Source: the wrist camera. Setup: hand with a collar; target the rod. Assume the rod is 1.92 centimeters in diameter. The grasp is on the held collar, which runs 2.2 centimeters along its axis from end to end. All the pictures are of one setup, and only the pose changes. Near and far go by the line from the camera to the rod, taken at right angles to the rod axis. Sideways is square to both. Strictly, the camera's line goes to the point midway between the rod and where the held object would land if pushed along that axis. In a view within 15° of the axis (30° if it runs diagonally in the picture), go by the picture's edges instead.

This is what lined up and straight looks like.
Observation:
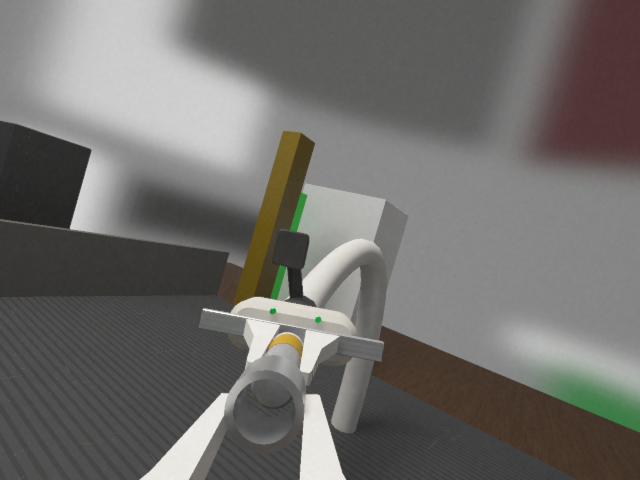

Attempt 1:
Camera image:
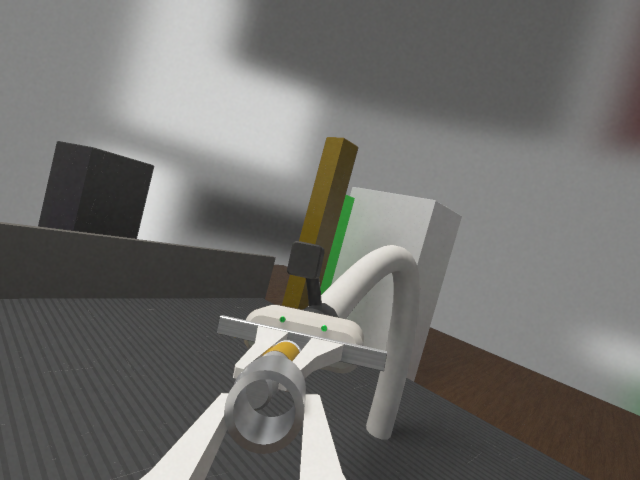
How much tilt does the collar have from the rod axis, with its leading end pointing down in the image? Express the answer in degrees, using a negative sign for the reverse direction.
0
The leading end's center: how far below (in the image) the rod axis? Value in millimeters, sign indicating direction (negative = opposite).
-8
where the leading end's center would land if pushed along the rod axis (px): [284, 374]
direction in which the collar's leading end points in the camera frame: [-0.01, 0.10, 1.00]

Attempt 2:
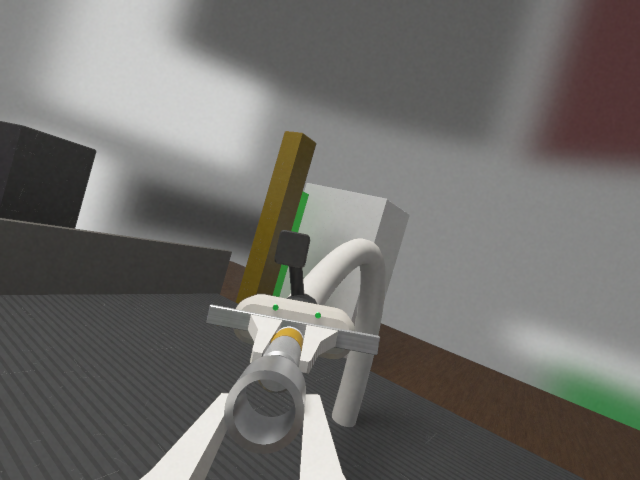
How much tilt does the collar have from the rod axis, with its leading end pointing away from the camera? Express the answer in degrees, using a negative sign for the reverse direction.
0
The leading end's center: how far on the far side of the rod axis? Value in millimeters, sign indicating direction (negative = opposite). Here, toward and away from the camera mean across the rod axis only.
0
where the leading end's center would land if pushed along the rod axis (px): [278, 374]
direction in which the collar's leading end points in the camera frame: [-0.01, 0.10, 1.00]

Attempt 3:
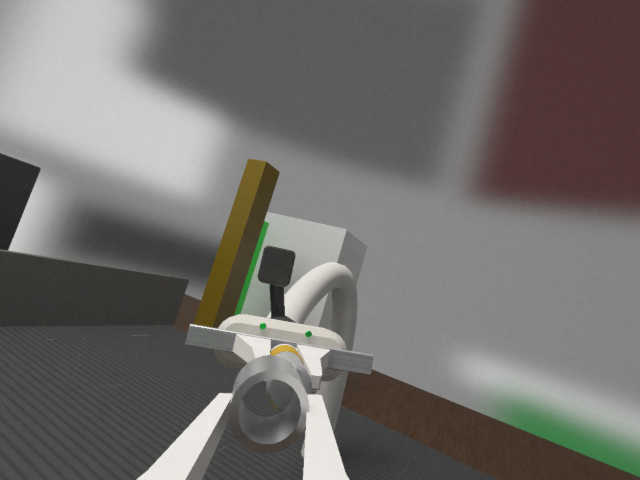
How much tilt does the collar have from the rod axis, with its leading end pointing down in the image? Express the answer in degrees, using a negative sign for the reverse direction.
-5
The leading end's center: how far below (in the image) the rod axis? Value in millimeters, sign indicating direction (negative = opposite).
0
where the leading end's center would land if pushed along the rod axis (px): [268, 388]
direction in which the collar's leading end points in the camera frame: [-0.18, 0.09, 0.98]
